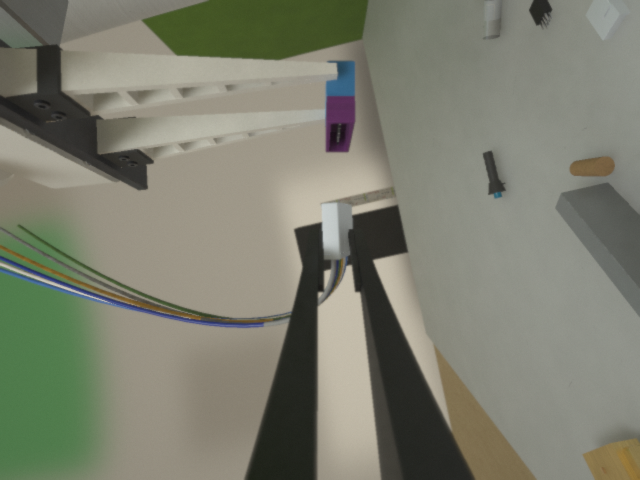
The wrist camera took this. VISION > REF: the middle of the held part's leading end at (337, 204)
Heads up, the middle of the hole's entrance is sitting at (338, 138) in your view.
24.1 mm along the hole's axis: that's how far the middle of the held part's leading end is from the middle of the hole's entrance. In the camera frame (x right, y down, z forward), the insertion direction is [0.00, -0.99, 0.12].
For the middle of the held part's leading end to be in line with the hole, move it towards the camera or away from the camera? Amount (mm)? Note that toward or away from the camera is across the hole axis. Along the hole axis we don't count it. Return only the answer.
11 mm towards
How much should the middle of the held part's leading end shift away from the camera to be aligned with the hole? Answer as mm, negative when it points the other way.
-11
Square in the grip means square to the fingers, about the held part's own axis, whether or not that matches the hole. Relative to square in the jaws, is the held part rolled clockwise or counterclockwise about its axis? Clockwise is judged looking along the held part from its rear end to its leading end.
Counterclockwise
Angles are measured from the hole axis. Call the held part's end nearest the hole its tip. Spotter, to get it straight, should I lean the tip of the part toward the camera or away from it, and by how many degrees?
Away from the camera, 10°
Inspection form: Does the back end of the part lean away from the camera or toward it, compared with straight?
The back end leans 10° away from the camera.
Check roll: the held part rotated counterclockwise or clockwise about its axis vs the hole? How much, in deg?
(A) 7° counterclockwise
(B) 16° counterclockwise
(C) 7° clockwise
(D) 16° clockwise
B
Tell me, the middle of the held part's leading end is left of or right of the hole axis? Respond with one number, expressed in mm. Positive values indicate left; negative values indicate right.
1
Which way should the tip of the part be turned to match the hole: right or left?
Right
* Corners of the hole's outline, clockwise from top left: (330, 123), (350, 123), (345, 151), (328, 151)
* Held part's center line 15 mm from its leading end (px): (339, 239)
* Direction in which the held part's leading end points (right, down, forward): [-0.05, -1.00, -0.04]
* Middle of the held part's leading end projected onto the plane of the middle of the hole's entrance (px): (337, 148)
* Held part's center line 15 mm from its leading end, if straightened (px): (337, 239)
